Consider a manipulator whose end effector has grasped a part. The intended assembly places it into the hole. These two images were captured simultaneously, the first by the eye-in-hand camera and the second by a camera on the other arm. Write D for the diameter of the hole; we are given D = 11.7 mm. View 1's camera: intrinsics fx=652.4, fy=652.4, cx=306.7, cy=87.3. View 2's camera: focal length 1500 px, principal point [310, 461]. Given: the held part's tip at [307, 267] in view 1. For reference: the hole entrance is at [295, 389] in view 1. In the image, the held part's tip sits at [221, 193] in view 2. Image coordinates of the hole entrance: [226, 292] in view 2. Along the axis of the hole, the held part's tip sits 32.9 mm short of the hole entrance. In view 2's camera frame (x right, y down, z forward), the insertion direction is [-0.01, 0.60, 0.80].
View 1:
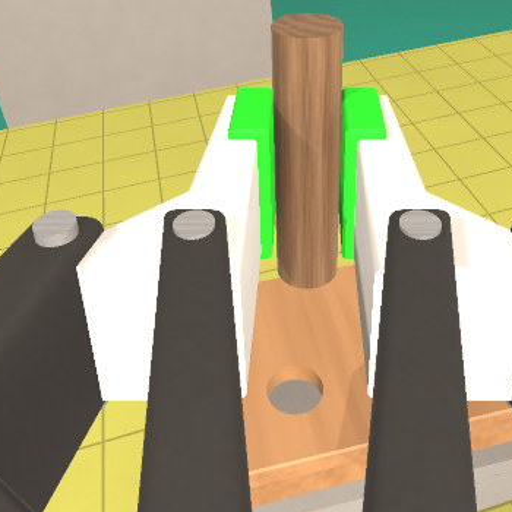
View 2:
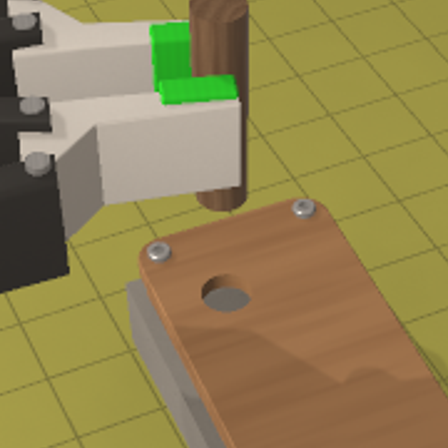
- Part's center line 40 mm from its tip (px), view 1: [307, 66]
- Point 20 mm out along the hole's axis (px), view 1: [294, 317]
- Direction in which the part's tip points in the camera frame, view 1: [0.00, 0.90, 0.44]
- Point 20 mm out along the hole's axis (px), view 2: [223, 229]
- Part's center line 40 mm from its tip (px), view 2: [219, 35]
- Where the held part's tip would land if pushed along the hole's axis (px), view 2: [226, 301]
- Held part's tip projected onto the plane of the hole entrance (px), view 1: [307, 390]
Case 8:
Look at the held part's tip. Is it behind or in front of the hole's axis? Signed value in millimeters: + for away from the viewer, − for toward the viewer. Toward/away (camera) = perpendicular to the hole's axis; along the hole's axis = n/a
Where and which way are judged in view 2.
-2.5
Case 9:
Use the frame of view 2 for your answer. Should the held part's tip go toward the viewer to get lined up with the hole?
No
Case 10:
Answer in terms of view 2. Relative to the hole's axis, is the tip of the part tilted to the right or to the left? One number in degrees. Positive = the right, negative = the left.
-1.1
